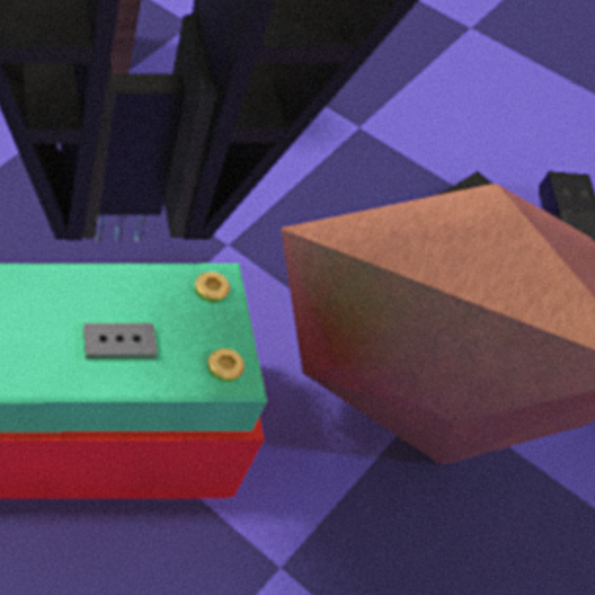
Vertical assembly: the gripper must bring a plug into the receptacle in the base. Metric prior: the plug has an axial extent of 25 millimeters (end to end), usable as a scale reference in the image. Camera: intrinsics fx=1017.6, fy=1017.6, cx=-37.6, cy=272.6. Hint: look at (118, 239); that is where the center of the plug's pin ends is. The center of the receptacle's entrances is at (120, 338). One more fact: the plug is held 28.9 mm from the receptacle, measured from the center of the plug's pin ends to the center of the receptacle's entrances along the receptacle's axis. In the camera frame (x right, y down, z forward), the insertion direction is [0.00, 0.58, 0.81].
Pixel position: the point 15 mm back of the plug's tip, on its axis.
(133, 150)
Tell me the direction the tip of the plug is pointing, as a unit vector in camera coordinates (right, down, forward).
[0.00, 0.66, 0.75]
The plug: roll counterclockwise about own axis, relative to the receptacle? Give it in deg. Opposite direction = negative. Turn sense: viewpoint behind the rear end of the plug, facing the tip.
0
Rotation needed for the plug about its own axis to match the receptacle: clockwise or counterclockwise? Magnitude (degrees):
0 degrees
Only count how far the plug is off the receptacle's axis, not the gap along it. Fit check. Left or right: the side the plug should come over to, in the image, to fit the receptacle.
Right
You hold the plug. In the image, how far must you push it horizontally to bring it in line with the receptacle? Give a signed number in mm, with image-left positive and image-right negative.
-3.1 mm
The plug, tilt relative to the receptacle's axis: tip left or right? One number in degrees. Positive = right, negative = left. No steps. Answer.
1
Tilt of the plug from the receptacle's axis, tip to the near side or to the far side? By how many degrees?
near side, 6 degrees
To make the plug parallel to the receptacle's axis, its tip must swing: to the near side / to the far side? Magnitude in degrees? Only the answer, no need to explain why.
far side, 6 degrees
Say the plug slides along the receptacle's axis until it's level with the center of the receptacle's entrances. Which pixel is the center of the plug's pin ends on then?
(95, 357)
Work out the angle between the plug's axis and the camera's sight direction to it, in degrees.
44 degrees
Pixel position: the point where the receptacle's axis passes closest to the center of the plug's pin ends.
(147, 219)
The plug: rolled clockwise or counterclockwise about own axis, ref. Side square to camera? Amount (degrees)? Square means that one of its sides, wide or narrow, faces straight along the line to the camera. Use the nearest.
counterclockwise, 12 degrees
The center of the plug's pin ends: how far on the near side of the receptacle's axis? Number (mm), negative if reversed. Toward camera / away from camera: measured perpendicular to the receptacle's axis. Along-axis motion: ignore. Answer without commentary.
4.2
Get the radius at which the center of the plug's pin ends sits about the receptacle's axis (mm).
5.2 mm
